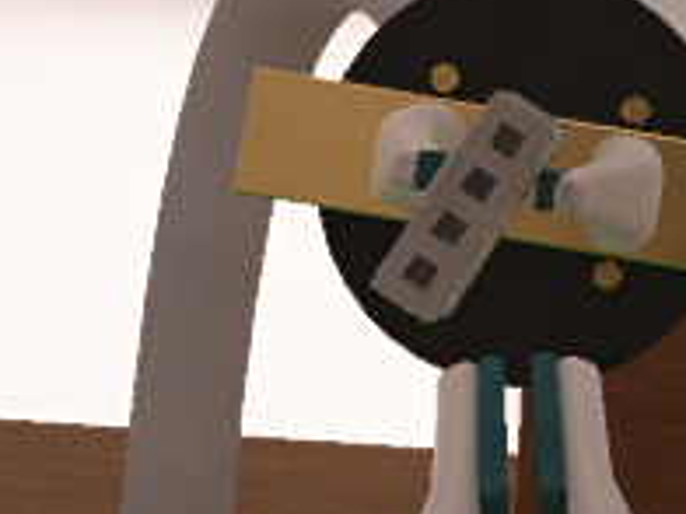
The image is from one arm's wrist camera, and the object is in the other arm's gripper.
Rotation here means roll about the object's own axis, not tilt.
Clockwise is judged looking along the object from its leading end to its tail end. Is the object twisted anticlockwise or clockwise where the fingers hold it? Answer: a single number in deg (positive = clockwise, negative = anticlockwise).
23
